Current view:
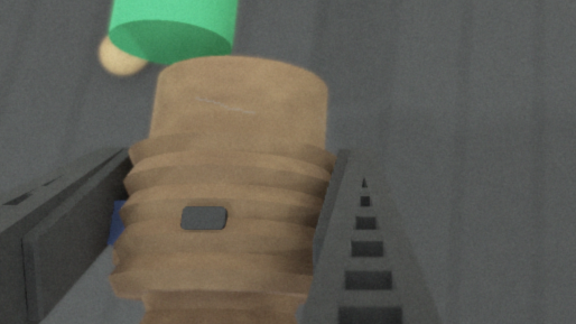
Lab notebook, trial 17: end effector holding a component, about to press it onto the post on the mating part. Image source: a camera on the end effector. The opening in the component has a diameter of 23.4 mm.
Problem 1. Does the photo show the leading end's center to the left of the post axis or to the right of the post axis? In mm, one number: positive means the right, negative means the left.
14
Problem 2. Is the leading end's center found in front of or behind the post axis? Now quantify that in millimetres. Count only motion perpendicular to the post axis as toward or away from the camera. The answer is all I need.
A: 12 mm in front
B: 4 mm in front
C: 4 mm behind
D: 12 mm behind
C
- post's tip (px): [171, 44]
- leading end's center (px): [244, 86]
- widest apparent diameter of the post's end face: 124 px
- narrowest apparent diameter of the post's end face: 44 px
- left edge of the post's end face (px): [108, 37]
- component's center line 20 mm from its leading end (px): [234, 192]
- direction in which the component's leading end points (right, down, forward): [0.00, -0.91, 0.41]
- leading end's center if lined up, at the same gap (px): [167, 71]
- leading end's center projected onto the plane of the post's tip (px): [247, 59]
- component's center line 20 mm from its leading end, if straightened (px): [234, 192]
